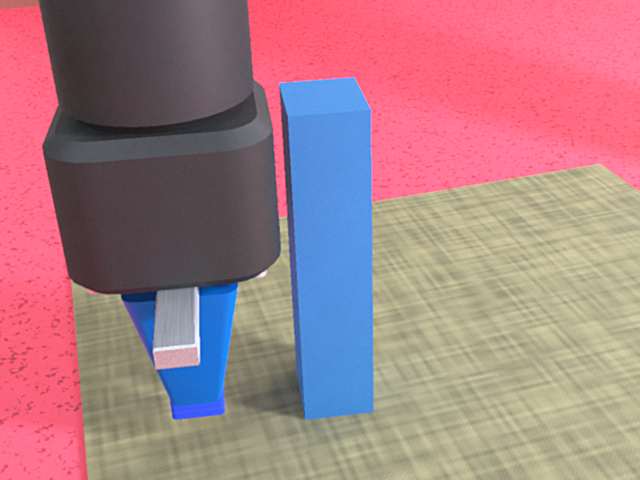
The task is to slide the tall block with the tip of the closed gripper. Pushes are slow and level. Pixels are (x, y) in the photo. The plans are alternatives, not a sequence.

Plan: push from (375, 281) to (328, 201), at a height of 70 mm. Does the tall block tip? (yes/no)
yes

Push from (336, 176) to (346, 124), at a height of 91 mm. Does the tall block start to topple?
Yes.
